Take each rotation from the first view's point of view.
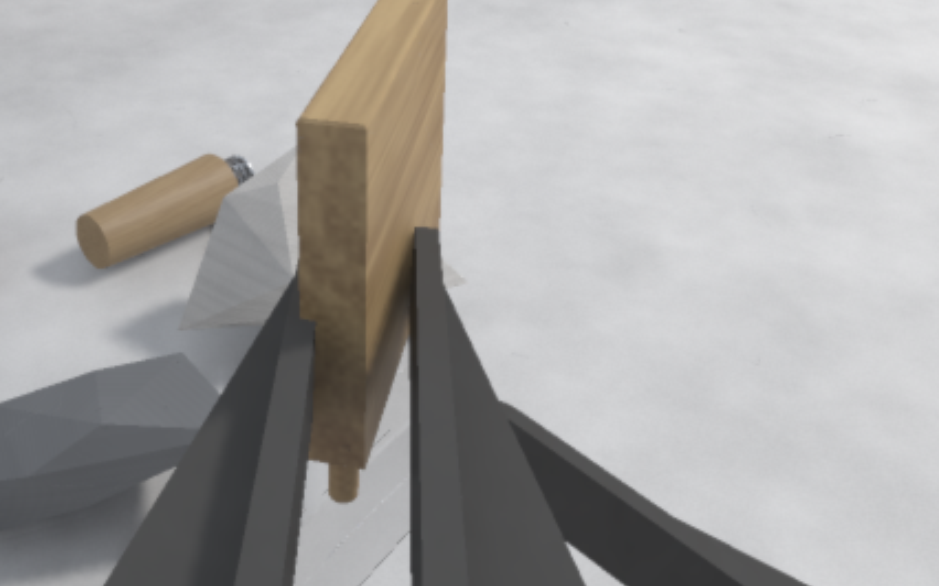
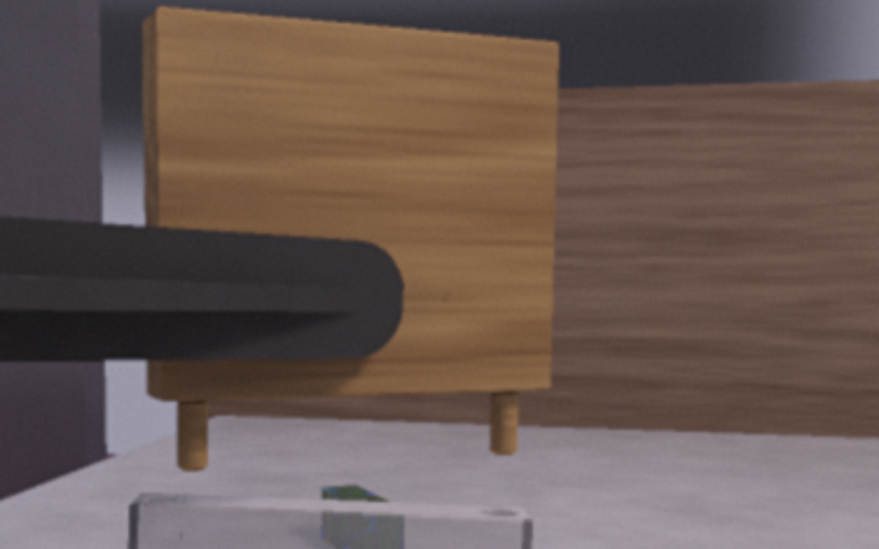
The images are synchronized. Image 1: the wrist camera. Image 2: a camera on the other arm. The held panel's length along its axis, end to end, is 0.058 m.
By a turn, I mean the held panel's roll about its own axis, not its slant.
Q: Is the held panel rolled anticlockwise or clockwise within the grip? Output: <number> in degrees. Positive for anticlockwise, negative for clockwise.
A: -11
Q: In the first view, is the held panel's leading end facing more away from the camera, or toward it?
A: Away
